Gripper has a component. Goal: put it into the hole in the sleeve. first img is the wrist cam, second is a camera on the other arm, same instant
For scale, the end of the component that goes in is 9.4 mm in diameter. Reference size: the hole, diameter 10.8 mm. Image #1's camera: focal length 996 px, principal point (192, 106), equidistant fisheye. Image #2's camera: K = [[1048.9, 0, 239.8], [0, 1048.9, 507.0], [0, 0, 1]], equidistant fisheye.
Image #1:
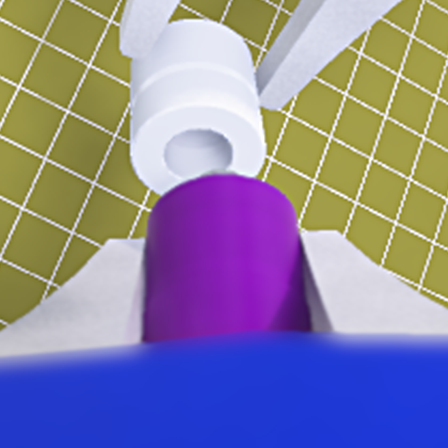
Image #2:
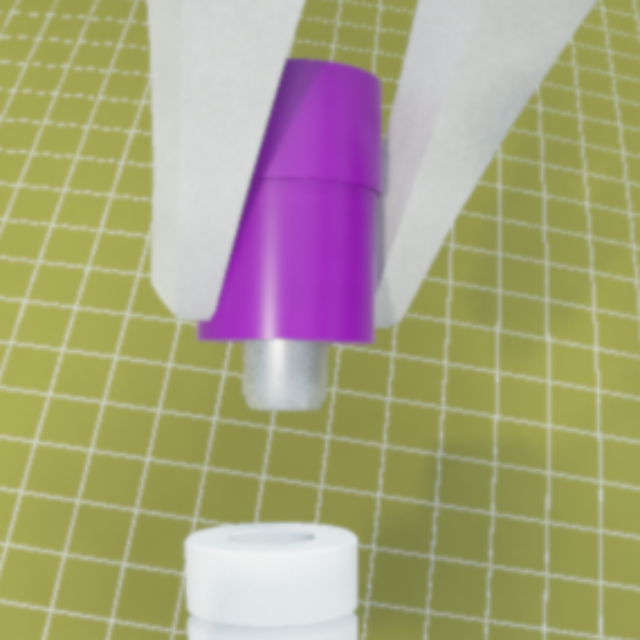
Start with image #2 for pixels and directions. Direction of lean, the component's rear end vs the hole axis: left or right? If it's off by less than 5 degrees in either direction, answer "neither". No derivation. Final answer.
neither
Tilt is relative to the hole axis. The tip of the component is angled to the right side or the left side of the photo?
It is angled to the left side.
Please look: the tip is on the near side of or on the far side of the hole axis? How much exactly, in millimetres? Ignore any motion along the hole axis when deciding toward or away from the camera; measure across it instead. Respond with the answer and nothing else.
near side, 8.2 mm
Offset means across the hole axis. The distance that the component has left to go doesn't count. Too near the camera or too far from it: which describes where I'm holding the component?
Too near the camera.
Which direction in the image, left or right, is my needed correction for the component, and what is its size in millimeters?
Left, 1.8 mm
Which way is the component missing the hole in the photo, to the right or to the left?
It's missing it to the right.
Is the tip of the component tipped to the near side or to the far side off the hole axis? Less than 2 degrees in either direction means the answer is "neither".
neither
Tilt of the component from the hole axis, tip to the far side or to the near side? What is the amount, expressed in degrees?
near side, 1 degree
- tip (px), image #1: (220, 189)
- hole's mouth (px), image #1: (198, 156)
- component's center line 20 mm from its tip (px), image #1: (225, 301)
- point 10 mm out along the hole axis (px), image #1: (201, 201)
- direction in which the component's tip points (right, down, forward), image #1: [-0.01, -0.63, 0.78]
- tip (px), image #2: (284, 408)
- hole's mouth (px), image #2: (271, 536)
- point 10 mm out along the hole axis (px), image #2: (270, 454)
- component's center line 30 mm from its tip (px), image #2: (288, 144)
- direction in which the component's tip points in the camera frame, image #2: [-0.01, 0.99, 0.13]
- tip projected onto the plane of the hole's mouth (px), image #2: (286, 548)
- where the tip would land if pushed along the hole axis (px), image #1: (213, 115)
